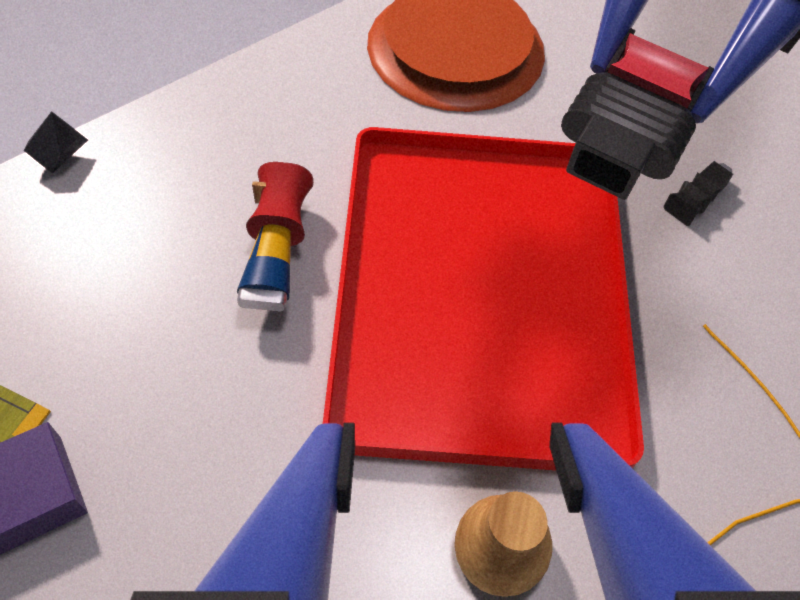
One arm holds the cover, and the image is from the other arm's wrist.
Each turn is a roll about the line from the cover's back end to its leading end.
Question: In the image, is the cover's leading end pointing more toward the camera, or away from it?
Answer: Toward
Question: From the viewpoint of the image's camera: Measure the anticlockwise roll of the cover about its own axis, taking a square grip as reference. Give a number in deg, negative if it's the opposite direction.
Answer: 3.0
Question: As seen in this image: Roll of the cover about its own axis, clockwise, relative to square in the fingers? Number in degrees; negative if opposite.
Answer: -3.0
